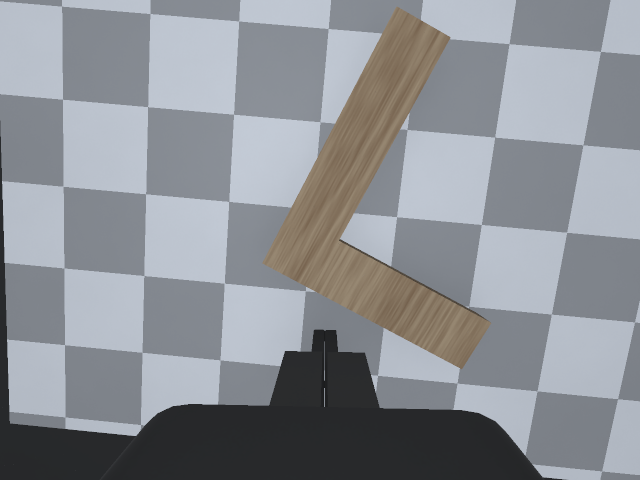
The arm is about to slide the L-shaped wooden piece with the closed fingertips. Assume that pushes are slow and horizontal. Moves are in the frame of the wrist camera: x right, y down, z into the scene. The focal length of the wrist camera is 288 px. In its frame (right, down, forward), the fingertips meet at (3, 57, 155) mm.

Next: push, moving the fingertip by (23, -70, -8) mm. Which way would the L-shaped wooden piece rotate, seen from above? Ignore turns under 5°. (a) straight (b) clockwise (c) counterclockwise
a

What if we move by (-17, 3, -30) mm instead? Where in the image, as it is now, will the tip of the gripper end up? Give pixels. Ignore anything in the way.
(286, 379)

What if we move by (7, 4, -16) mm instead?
(340, 366)

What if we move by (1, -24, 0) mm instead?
(326, 301)
